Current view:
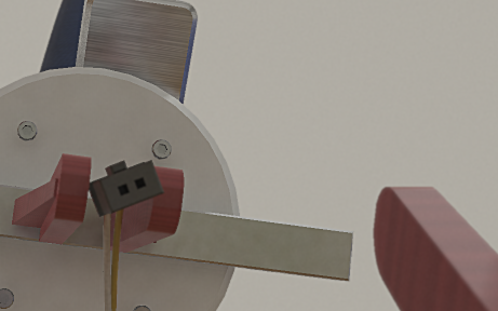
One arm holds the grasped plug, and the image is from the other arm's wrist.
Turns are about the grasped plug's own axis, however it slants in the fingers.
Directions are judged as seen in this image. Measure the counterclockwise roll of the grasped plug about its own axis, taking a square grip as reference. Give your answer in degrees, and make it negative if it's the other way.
28
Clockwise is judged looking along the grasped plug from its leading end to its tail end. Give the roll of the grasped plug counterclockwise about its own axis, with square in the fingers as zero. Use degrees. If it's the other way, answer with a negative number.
28
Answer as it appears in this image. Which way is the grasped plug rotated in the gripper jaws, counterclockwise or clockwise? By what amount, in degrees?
28° counterclockwise
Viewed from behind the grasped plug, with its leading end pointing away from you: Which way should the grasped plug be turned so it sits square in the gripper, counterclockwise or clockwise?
Counterclockwise
